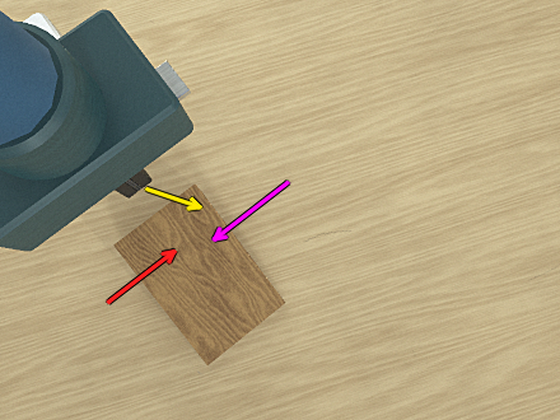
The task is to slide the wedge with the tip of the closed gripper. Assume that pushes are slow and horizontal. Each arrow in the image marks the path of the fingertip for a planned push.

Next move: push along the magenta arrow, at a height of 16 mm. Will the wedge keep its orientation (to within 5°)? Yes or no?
Yes
